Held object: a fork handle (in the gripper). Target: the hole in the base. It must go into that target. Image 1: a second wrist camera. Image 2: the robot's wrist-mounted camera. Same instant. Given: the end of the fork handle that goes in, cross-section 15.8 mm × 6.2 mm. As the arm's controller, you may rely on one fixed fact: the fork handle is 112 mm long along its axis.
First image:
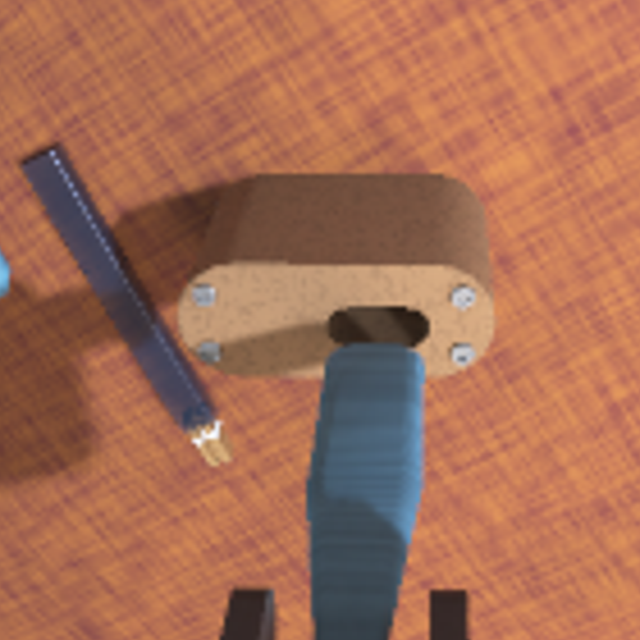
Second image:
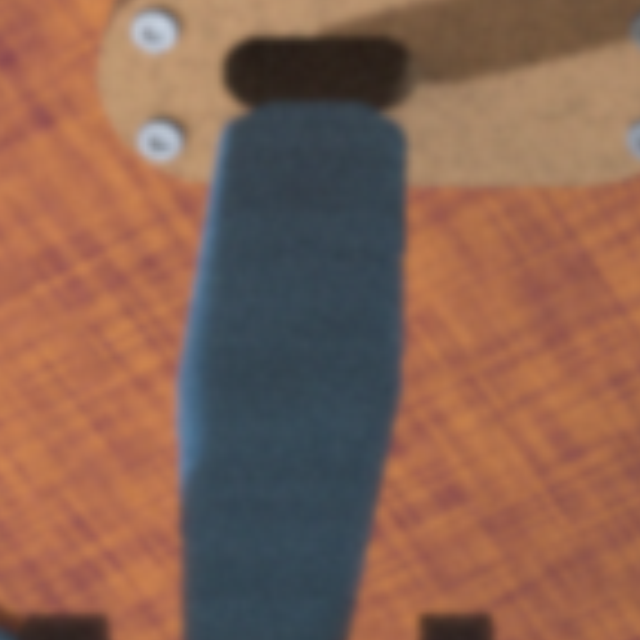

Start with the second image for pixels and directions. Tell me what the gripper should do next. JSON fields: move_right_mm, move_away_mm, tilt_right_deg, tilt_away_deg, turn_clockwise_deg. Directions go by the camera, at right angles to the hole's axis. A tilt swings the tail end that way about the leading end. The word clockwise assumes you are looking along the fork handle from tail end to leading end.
{"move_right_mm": 0.0, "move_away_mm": 0.0, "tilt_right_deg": 0, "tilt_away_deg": 0, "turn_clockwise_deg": 0}
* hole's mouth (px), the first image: [378, 327]
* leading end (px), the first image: [376, 352]
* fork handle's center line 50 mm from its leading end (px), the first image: [358, 548]
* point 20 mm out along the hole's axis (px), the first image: [372, 390]
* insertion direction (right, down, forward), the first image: [0.00, -0.40, 0.92]
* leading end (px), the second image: [315, 120]
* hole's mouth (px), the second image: [320, 73]
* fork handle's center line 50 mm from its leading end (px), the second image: [278, 505]
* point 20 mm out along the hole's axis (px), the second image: [308, 194]
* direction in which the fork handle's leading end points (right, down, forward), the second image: [0.00, -0.40, 0.92]
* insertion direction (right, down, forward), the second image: [0.00, -0.40, 0.92]
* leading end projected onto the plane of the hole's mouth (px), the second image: [320, 73]
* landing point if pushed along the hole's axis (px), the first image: [378, 327]
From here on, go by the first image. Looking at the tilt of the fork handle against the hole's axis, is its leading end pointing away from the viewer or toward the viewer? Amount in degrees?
0°
